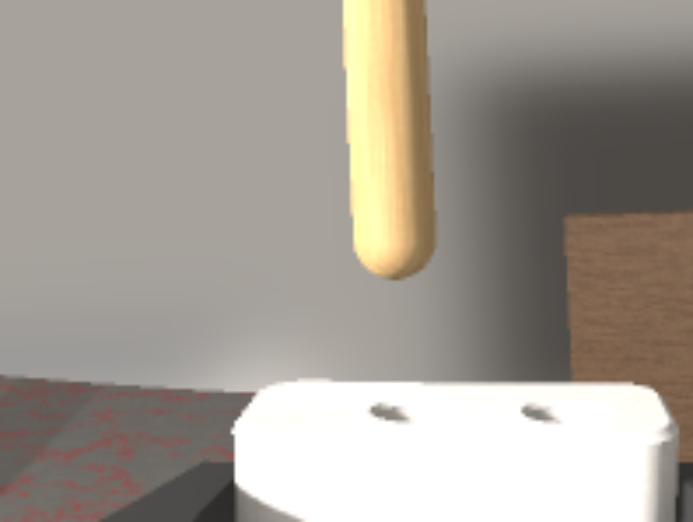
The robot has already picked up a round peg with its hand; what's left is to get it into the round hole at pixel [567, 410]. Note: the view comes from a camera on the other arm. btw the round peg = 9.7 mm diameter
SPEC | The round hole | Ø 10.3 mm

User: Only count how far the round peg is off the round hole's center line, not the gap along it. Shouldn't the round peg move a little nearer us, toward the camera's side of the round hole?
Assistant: No
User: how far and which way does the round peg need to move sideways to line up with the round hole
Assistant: 20.8 mm right
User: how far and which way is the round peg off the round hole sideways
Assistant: 20.8 mm left
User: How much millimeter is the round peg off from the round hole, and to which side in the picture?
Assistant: 20.8 mm to the left
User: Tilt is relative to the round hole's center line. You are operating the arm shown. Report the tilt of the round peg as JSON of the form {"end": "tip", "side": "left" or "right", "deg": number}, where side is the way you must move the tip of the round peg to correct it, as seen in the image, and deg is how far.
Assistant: {"end": "tip", "side": "left", "deg": 2}
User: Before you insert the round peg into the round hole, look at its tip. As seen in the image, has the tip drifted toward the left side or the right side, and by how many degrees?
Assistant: The right side, 2 degrees
